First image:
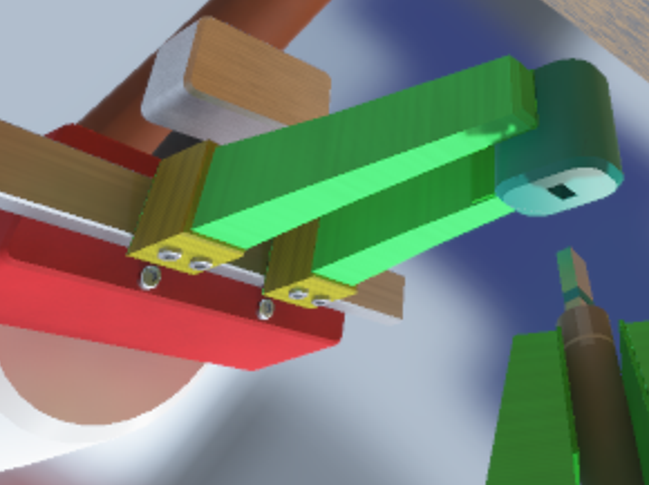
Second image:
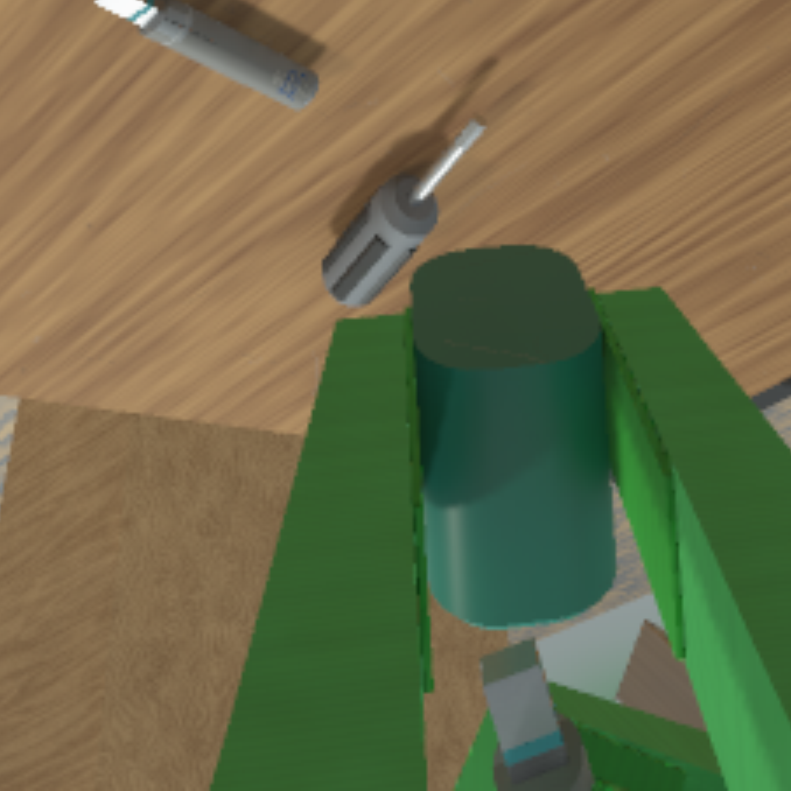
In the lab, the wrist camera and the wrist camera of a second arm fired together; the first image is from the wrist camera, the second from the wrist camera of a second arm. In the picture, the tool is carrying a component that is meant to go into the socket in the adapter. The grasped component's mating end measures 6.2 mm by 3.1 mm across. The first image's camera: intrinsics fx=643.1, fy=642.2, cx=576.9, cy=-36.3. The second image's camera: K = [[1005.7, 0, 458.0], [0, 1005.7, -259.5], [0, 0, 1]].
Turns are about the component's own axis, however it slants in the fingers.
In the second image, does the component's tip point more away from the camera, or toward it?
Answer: toward
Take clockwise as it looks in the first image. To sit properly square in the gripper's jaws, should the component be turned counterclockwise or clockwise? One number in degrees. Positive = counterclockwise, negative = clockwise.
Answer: -28
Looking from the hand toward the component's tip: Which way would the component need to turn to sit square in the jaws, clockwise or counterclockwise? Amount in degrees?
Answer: 28° clockwise
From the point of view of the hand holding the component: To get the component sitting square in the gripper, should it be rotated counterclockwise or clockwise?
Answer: clockwise
